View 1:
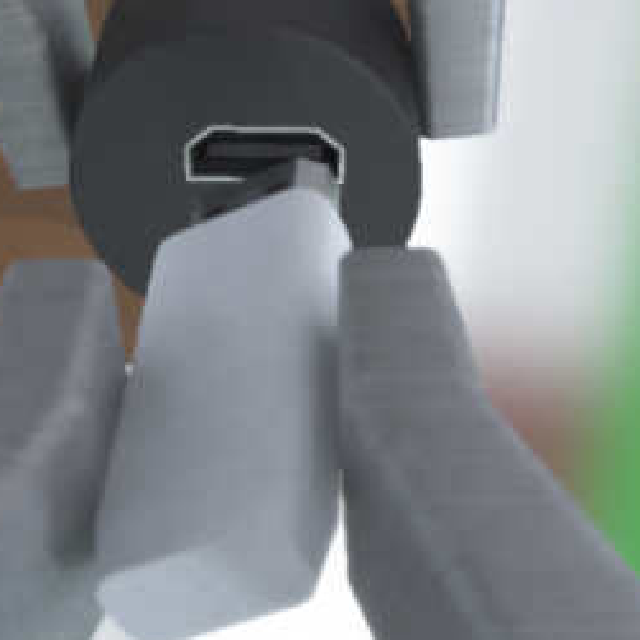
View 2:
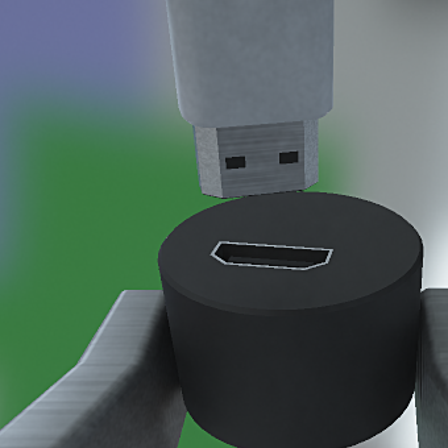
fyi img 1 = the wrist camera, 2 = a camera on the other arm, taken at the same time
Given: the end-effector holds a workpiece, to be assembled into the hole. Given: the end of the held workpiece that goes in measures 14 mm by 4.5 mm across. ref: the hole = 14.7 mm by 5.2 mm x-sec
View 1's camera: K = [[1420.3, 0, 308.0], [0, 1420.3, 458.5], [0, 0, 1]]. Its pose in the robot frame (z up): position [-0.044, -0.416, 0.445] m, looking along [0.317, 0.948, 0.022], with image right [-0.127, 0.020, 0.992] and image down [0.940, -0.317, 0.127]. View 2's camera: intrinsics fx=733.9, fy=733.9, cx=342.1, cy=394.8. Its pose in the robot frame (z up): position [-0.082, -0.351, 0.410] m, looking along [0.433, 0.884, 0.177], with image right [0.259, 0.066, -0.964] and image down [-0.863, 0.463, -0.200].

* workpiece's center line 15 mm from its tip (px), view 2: (253, 53)
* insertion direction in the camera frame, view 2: [0.01, 0.79, 0.62]
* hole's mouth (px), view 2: (270, 256)
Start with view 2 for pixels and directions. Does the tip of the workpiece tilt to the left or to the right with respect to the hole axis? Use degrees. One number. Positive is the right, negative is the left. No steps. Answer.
-2
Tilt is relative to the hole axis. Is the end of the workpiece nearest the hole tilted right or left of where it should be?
left
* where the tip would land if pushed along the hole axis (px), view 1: (264, 139)
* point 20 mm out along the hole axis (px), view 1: (256, 274)
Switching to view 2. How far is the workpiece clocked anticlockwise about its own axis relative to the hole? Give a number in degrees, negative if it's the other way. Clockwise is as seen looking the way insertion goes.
26
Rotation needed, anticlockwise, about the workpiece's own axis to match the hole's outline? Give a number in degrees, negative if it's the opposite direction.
-26
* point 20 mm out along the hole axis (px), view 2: (257, 96)
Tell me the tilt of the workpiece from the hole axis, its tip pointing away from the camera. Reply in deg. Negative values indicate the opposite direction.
2
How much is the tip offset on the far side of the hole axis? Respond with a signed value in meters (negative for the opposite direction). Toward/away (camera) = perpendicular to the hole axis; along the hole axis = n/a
-0.002
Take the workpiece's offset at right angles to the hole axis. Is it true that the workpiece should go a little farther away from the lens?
Yes
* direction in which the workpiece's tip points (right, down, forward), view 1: [0.05, -0.66, 0.75]
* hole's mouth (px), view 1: (264, 154)
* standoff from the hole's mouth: 0.010 m
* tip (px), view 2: (260, 187)
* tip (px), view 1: (260, 195)
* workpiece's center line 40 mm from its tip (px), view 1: (220, 492)
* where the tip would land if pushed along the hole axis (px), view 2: (266, 262)
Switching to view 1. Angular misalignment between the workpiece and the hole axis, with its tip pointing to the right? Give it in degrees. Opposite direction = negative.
2
